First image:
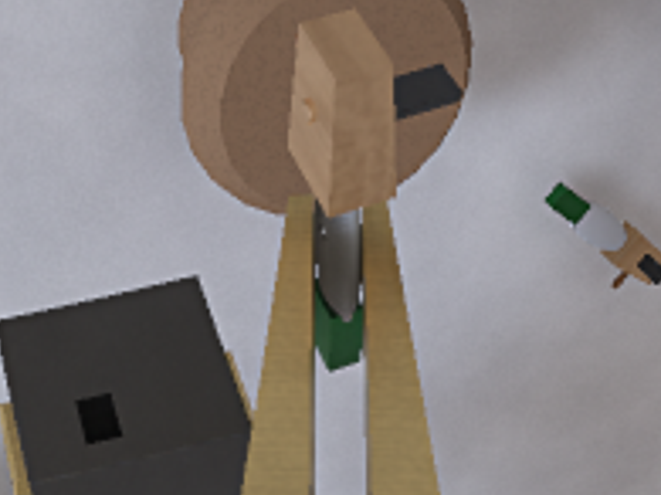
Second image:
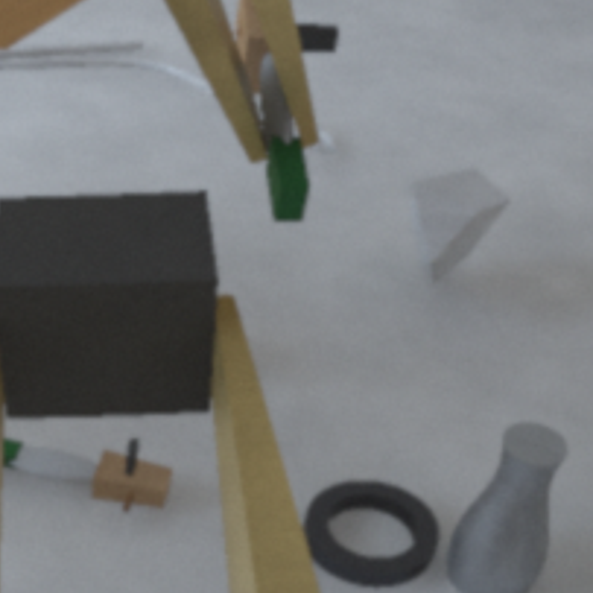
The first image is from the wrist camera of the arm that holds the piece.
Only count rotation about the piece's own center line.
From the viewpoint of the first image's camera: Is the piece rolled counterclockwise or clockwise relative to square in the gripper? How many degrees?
Counterclockwise, 23°
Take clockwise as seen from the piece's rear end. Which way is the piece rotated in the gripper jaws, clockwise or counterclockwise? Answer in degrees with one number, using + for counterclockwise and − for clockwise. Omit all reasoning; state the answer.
23
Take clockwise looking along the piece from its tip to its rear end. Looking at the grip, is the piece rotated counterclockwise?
No
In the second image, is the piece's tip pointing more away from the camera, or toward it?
Toward
